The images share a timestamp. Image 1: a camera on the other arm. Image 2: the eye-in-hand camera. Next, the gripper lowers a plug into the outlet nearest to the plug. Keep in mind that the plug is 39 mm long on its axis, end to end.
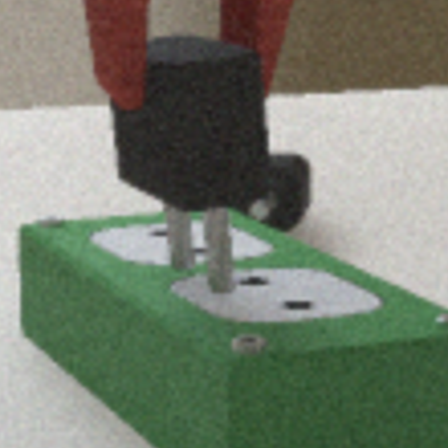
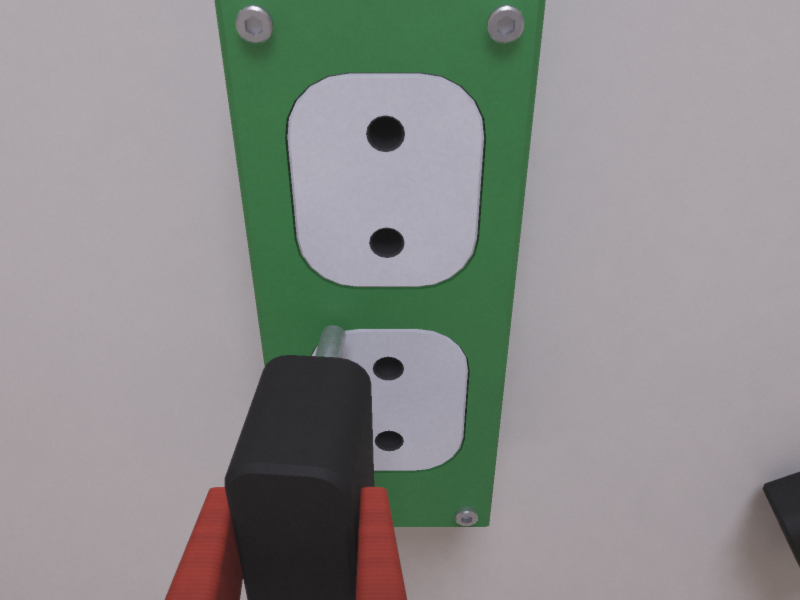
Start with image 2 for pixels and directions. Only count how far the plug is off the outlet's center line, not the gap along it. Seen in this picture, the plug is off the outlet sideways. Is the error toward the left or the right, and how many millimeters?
Toward the left, 10.1 mm
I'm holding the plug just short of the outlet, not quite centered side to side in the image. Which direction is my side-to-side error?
Leftward.
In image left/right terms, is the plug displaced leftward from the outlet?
Yes
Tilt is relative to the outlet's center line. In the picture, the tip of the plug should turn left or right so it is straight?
left
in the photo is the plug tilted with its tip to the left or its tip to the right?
right
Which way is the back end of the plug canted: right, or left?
It's canted left.
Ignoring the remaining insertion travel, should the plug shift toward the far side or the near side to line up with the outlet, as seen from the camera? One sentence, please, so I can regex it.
It should shift toward the far side.
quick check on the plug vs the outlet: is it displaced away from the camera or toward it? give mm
toward the camera, 8.6 mm
